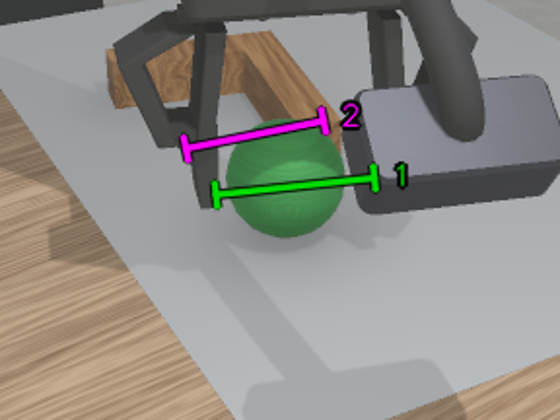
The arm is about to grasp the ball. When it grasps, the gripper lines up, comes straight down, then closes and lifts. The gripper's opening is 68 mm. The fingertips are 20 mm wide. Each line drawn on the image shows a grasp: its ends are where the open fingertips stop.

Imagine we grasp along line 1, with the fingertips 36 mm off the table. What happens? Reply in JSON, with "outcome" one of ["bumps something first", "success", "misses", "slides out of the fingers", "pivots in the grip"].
{"outcome": "slides out of the fingers"}
